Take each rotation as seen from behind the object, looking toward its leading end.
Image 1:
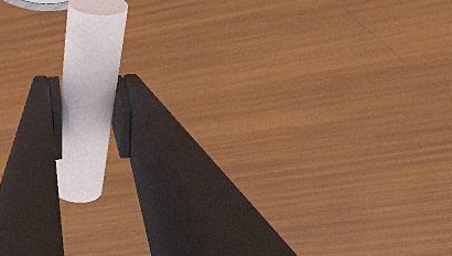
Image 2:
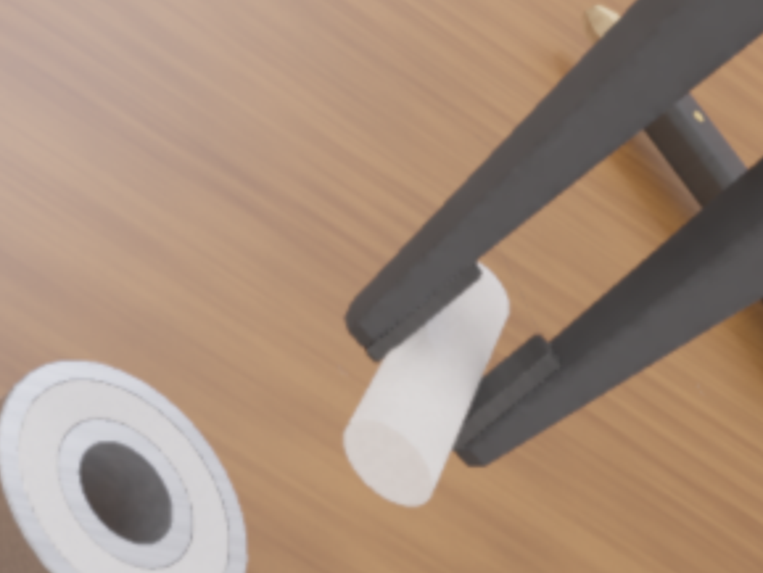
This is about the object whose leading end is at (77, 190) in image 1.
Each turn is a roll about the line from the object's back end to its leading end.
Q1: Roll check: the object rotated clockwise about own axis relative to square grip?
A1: yes
